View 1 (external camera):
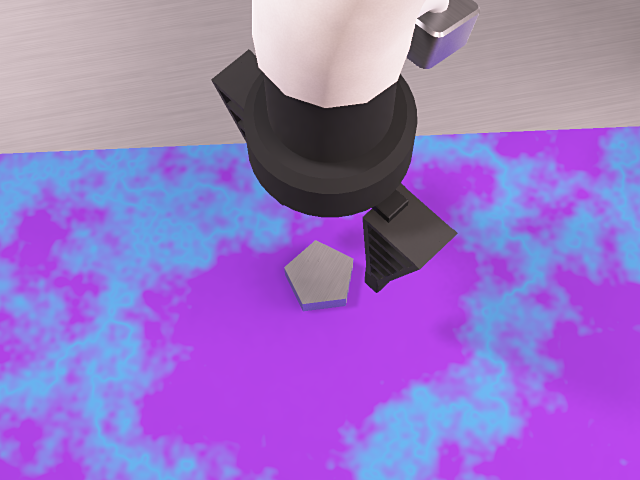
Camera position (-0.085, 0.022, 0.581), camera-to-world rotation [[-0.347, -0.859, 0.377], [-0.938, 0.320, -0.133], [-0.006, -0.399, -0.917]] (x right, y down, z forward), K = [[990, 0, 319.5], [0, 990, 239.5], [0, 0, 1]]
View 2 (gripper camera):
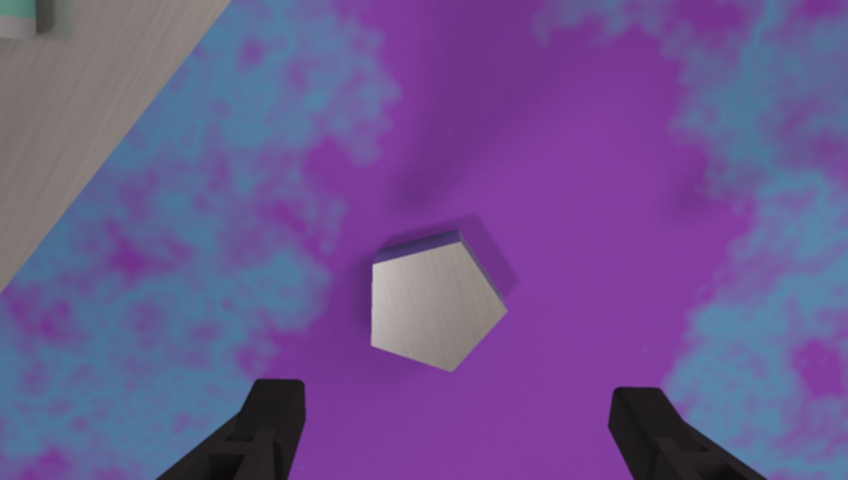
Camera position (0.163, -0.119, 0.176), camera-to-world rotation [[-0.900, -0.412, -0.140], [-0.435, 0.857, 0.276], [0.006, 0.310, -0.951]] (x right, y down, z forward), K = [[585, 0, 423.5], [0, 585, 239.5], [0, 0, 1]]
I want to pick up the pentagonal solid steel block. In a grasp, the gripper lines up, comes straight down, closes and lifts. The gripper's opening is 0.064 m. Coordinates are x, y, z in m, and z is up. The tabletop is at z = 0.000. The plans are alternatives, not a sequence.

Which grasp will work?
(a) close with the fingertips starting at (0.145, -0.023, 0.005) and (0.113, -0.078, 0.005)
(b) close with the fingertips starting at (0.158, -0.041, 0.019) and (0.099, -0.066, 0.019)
(a)
